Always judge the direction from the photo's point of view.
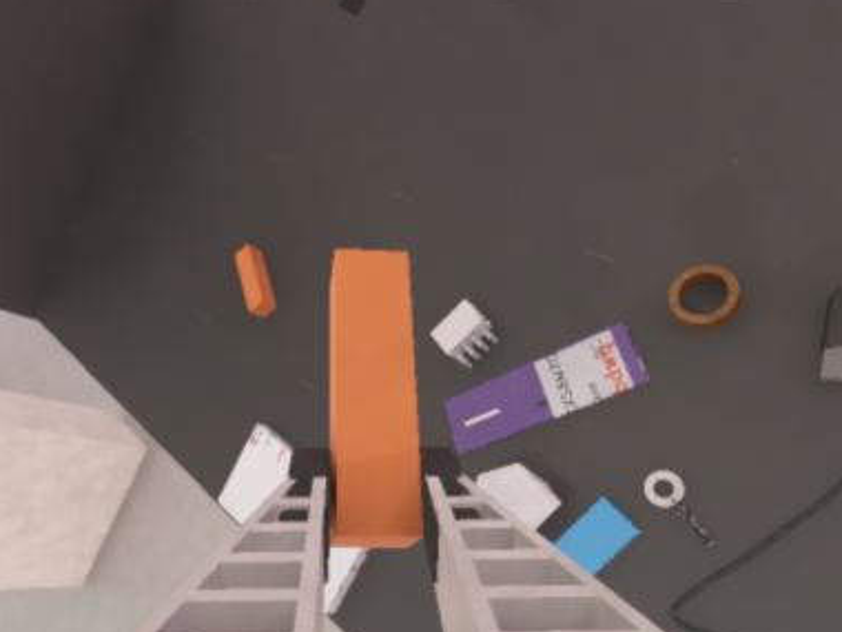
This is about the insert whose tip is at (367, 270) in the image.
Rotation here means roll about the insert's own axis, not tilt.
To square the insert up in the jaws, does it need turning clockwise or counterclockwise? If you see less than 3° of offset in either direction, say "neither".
Counterclockwise
